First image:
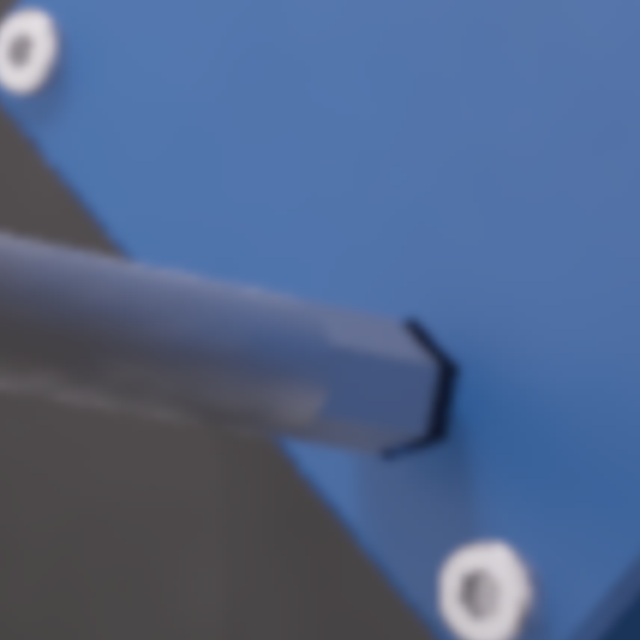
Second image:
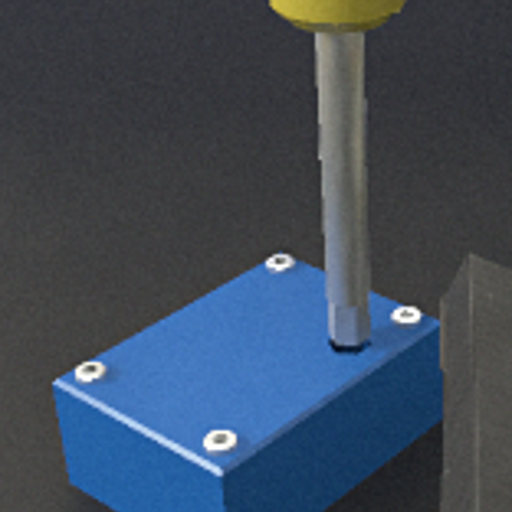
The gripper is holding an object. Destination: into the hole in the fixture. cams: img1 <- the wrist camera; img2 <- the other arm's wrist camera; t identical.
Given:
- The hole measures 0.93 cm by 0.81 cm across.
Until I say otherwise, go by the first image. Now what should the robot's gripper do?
It's lined up and straight, so push it straight in.
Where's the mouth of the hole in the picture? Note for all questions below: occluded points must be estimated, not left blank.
[400, 389]
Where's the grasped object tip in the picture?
[387, 387]
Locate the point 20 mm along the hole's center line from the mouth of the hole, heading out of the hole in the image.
[171, 344]
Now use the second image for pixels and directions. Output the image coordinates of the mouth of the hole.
[349, 343]
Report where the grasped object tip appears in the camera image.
[349, 336]
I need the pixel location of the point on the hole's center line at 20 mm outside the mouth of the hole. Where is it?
[346, 259]
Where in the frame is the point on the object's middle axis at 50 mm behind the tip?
[342, 115]
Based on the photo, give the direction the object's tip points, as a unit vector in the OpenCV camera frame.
[-0.01, 0.84, 0.54]
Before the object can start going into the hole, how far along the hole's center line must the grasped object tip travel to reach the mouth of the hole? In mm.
1 mm
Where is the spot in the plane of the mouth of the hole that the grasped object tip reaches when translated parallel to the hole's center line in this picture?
[350, 342]
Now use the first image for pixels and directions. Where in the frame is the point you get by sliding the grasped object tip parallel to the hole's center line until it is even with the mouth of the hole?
[402, 390]
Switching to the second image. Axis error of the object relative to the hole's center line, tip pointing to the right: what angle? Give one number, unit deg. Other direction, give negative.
0
